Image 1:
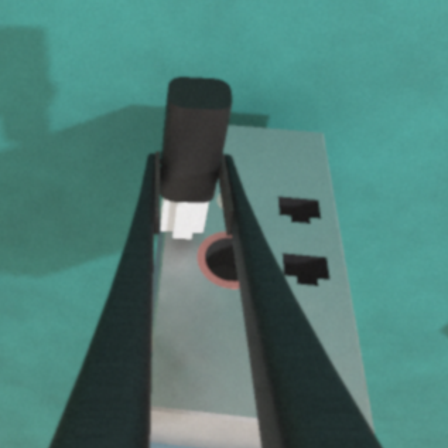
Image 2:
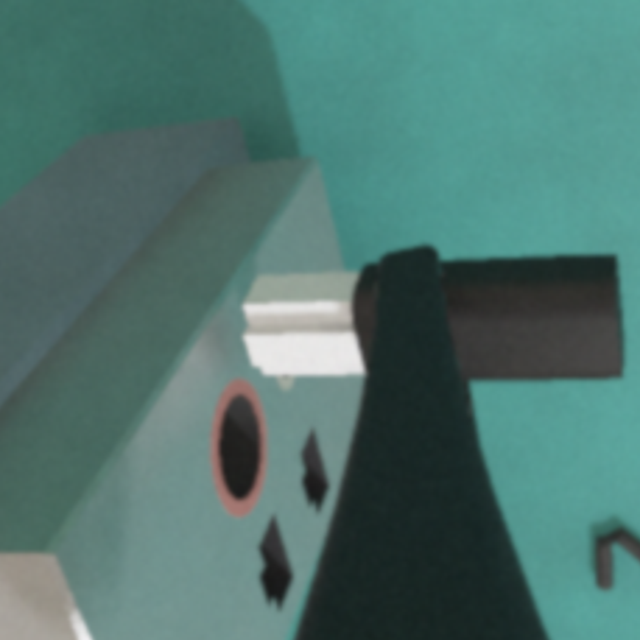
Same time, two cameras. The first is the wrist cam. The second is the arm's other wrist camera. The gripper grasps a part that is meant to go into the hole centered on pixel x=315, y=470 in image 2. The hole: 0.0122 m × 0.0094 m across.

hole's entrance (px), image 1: [299, 207]
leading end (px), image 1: [181, 222]
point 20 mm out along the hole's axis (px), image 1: [313, 161]
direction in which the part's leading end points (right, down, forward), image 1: [-0.06, 0.74, 0.67]
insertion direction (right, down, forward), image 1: [-0.02, 0.74, 0.68]
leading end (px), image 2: [259, 325]
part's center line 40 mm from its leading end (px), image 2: [560, 317]
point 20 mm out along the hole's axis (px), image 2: [438, 468]
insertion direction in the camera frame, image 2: [-0.95, 0.08, 0.31]
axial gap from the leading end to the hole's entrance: 0.39 cm
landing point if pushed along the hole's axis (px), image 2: [233, 326]
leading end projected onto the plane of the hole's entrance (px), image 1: [180, 231]
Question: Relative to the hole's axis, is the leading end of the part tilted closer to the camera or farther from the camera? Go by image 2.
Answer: closer
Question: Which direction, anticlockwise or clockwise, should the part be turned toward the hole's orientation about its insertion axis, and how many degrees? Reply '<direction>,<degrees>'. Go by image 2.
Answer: clockwise,5
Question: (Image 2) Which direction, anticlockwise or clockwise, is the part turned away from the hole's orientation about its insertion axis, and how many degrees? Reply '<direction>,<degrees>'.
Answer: anticlockwise,5
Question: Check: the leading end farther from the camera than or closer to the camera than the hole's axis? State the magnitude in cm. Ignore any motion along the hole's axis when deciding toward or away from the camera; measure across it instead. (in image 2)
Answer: closer, 3.01 cm
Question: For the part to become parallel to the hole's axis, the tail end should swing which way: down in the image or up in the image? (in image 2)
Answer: up
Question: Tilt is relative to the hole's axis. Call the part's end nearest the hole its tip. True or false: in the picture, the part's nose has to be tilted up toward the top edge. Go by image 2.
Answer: False
